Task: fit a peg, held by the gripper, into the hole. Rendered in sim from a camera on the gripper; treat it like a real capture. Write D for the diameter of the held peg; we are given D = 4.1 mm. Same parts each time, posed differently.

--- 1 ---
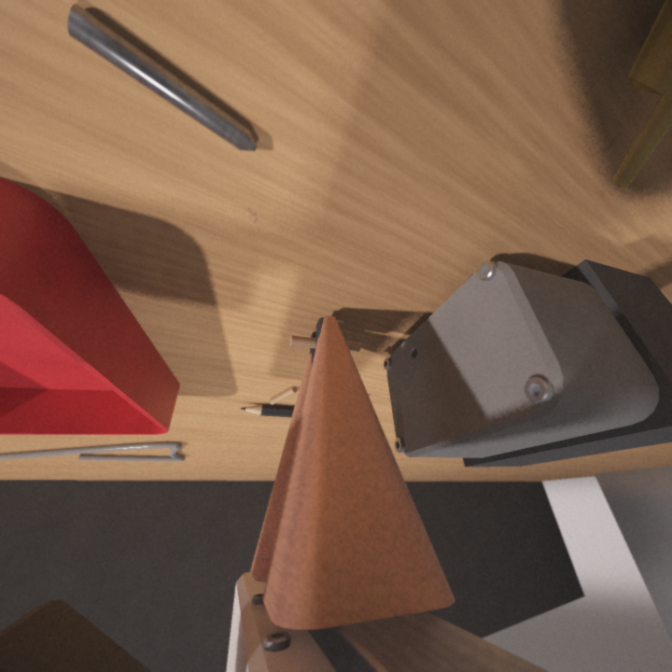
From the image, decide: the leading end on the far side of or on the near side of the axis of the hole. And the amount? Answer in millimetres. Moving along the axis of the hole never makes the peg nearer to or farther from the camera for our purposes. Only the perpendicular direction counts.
3.9 mm to the far side
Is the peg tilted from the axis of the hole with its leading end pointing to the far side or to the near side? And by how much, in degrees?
0 deg
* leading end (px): (359, 347)
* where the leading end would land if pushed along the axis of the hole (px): (408, 353)

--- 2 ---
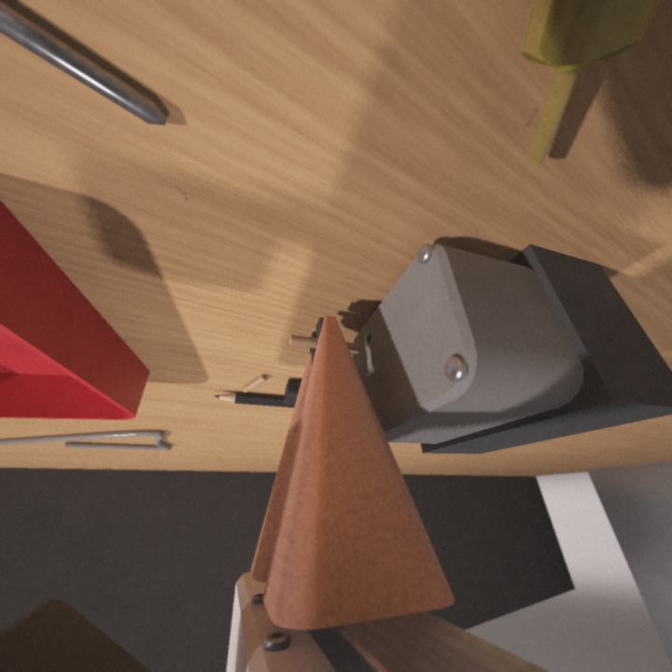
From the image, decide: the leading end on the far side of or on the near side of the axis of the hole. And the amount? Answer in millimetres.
2.2 mm to the near side
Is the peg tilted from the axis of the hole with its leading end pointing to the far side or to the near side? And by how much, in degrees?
0 deg
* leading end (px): (358, 348)
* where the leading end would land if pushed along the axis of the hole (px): (369, 349)

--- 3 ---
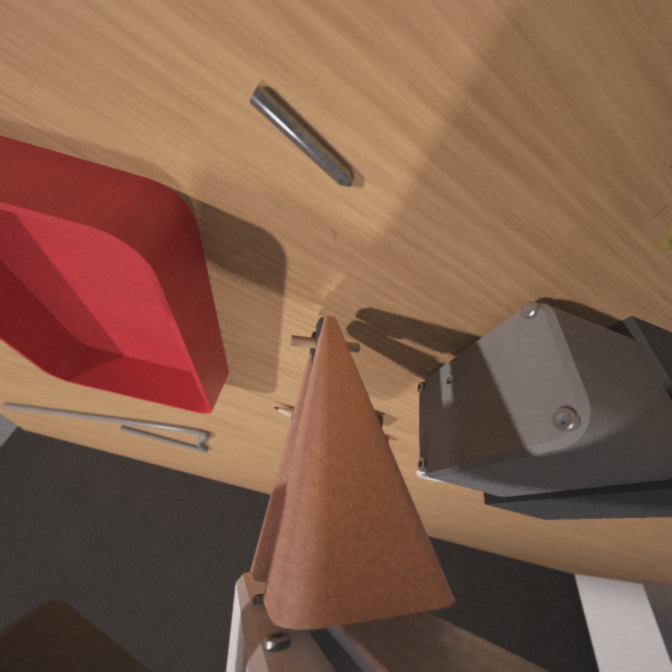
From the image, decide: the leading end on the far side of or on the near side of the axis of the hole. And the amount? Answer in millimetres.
3.4 mm to the near side
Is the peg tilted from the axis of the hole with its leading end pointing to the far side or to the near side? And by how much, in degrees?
8 deg to the far side
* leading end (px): (358, 348)
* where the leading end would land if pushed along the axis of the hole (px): (453, 379)
